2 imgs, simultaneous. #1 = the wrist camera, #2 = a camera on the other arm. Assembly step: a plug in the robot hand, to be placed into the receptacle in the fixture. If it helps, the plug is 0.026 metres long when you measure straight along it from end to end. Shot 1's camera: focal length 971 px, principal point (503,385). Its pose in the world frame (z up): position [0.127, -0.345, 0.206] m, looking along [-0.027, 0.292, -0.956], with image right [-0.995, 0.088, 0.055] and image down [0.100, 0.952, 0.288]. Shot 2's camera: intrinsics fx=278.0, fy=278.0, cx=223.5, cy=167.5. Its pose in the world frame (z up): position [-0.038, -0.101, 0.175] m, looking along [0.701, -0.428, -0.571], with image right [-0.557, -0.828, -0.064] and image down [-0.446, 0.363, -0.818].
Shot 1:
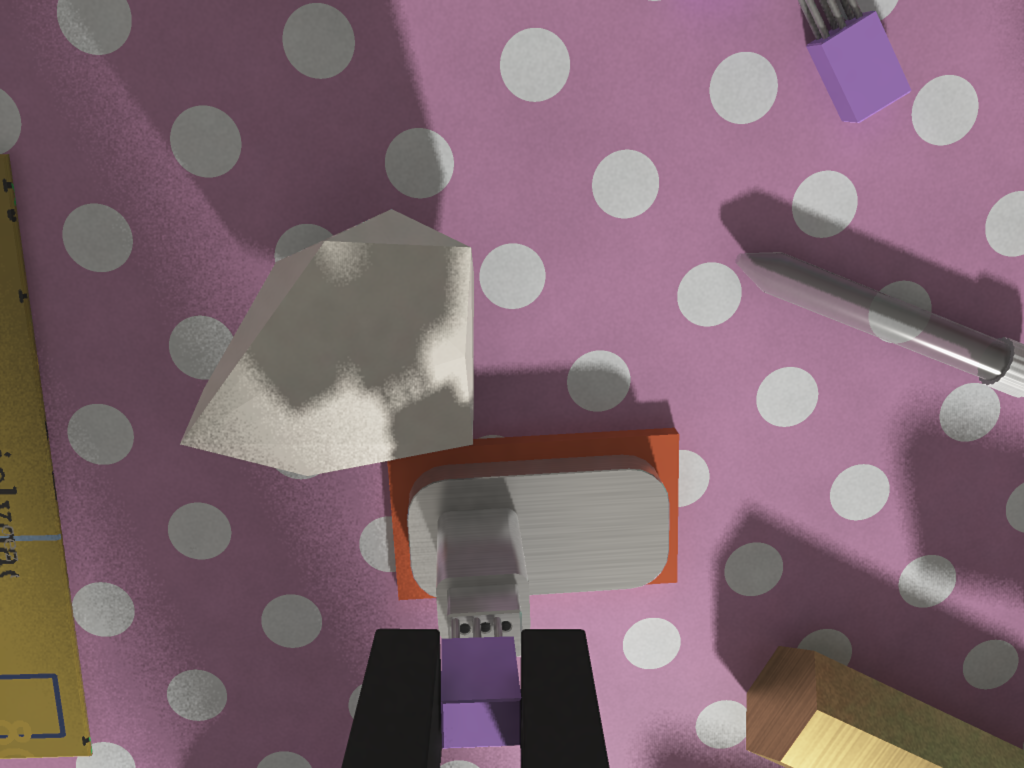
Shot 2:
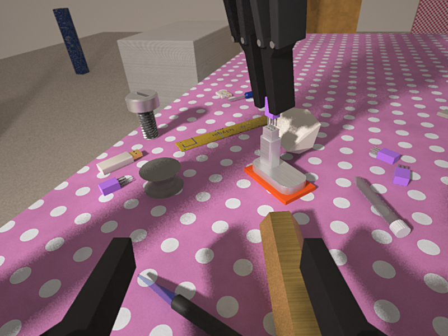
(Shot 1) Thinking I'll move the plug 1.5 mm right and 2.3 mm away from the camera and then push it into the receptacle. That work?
No. Turn the plug 2 deg counterclockwise, as seen from its back end. Then make that move, and guide it straight in.
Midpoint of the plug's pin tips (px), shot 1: (476,630)
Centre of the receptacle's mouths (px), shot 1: (485,636)
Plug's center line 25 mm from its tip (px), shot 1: (481,721)
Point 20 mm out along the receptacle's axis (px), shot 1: (490,707)
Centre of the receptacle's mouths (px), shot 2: (271,127)
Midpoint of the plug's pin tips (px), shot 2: (272,125)
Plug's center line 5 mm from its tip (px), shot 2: (272,119)
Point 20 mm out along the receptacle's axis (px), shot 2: (271,106)
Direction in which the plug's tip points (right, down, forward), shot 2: [0.06, 0.82, 0.57]
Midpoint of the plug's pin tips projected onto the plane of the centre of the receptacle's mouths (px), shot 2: (271,126)
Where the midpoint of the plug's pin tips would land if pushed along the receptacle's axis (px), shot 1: (476,625)
